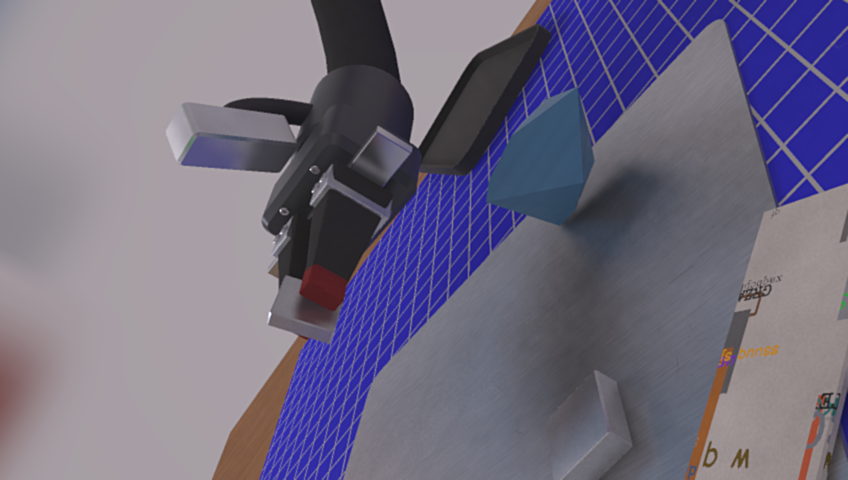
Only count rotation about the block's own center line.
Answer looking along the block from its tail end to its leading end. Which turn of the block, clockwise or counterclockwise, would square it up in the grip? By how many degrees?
Counterclockwise, 18.1°

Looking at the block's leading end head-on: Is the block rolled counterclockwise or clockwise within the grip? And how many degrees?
Counterclockwise, 18.1°

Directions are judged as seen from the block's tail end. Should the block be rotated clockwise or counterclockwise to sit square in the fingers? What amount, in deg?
Counterclockwise, 18.1°
